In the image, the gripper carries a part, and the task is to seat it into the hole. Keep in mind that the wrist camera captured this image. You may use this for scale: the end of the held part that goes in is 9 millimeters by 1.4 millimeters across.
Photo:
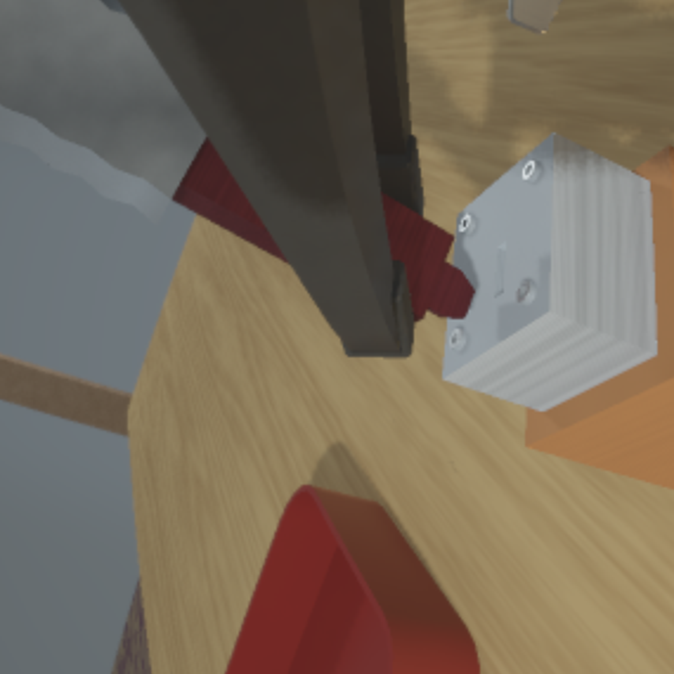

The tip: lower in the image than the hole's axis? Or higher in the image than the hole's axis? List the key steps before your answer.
Tip at (469, 304), hole at (500, 269)
Gap along the axis ≈ 3.3 mm
Pushed straight in, it lands at (486, 310)
Its miss has a component of 43.9 px toward the bottom of the picture
Scale that way ≈ 5.95 px/mm
Offset = 43.9 / 5.95 = 7.4 mm
Answer: Lower

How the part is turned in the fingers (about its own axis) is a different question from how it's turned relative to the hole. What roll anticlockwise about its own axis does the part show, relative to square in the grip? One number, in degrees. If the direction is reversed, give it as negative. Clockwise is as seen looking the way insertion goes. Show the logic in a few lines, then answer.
Across its tip, its midline runs from (464, 318) to (474, 291)
Square in the fingers, that would run from (466, 317) to (472, 292)
So it's rolled about 12° clockwise
Answer: -12

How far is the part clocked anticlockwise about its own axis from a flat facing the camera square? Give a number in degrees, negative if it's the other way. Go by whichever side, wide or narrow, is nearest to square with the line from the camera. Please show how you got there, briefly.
Across its tip, its midline runs from (464, 318) to (474, 291)
Square to the camera, that would run from (461, 318) to (477, 290)
So it's rolled about 29° anticlockwise
Answer: 29

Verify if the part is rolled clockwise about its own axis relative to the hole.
Yes

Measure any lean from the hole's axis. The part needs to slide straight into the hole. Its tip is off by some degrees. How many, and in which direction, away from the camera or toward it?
6 degrees, toward the camera.

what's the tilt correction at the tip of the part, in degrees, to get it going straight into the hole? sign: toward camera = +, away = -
-6°

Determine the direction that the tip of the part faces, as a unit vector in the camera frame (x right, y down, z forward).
[0.80, 0.44, 0.40]

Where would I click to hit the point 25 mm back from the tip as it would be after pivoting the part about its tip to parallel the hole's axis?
(333, 254)

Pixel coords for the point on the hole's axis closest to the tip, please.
(483, 262)

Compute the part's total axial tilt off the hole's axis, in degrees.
11
